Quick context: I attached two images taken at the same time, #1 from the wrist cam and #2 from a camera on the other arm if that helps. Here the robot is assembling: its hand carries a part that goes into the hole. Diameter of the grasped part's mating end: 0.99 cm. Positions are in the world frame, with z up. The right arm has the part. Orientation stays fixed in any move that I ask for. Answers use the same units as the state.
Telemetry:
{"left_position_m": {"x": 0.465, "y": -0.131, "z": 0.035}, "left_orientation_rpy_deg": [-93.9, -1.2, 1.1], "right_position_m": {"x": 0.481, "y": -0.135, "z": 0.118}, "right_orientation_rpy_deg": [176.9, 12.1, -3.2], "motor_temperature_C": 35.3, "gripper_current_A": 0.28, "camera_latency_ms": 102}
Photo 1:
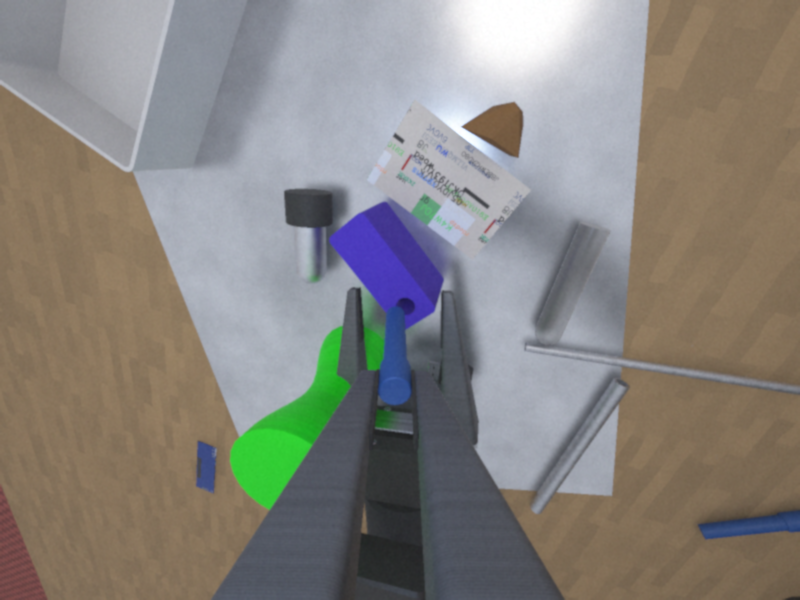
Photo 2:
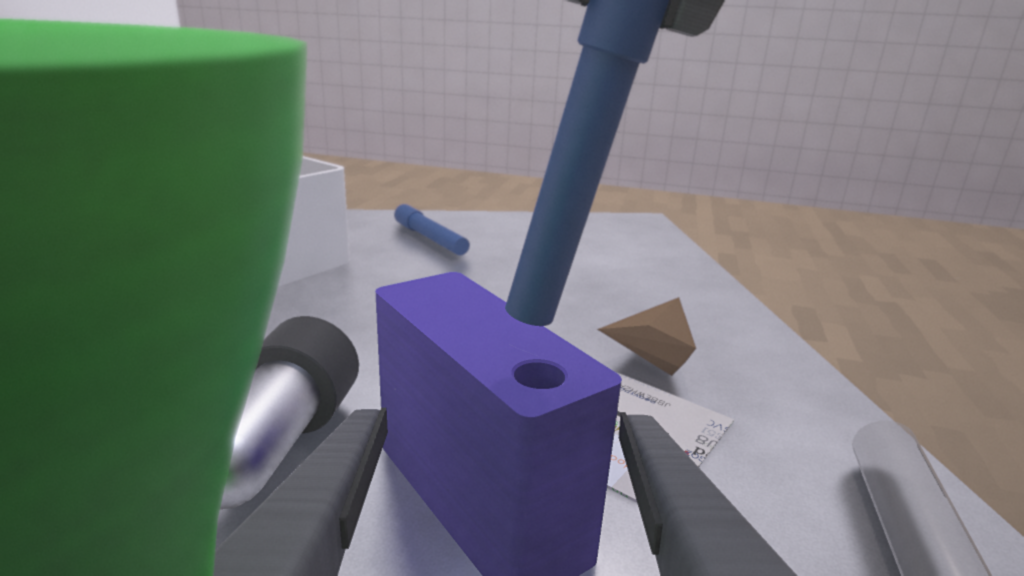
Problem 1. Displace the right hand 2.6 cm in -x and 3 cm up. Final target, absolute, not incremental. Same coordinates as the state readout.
{"x": 0.455, "y": -0.135, "z": 0.148}
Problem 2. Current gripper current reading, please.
0.28 A
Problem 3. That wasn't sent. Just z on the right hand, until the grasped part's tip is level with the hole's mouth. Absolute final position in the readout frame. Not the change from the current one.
{"x": 0.481, "y": -0.135, "z": 0.105}
